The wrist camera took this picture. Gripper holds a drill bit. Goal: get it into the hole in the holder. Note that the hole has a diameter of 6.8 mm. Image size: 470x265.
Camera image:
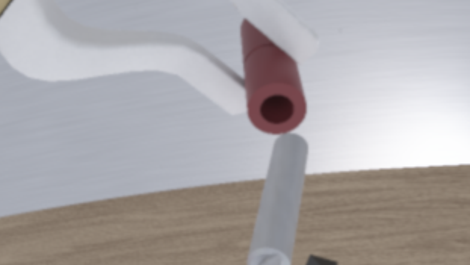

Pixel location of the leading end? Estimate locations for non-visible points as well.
(291, 145)
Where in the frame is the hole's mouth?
(277, 109)
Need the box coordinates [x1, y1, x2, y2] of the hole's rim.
[260, 94, 294, 123]
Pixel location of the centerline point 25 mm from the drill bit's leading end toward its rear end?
(273, 237)
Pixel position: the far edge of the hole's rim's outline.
(279, 123)
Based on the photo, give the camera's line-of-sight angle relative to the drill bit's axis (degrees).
33°
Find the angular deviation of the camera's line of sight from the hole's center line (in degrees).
29°
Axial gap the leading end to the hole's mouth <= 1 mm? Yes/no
No
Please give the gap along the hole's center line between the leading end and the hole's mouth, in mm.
18.7 mm
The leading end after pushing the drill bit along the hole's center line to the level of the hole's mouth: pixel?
(282, 96)
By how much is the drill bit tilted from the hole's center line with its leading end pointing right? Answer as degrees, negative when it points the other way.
11
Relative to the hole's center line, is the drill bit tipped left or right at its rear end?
Left
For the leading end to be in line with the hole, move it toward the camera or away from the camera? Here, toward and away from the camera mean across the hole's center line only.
Away
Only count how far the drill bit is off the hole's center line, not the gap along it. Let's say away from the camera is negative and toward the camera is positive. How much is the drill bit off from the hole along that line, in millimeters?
+2.8 mm
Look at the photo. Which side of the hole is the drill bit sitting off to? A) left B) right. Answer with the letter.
B
